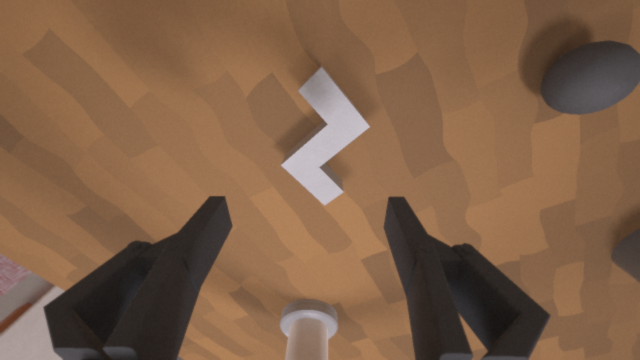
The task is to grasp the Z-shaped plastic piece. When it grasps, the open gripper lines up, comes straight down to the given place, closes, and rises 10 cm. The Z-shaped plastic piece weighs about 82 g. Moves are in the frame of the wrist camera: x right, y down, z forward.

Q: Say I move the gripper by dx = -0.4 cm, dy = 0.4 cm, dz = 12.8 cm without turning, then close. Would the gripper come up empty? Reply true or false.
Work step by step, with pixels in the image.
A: Open fingertips: (270, 200) and (348, 200)
Their height above the table: 0.8 cm
Way in: clear.
The fingers overlap it by 1.5 cm from their tips.
They meet a corner or a slope.
That's too steep for friction to hold.
Answer: true

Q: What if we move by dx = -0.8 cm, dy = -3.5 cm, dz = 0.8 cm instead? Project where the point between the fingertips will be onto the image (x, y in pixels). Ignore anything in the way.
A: (293, 150)

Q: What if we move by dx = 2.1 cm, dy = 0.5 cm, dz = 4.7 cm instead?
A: (338, 210)

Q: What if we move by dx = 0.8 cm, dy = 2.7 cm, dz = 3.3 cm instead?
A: (321, 244)

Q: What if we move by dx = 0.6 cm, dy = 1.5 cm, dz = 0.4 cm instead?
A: (317, 238)

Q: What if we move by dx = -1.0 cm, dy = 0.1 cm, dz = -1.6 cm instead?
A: (284, 219)

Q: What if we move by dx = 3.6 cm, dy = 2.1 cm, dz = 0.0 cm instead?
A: (373, 250)

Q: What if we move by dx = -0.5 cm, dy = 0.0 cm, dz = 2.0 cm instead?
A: (300, 208)

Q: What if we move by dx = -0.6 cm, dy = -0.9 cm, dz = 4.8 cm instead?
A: (302, 191)
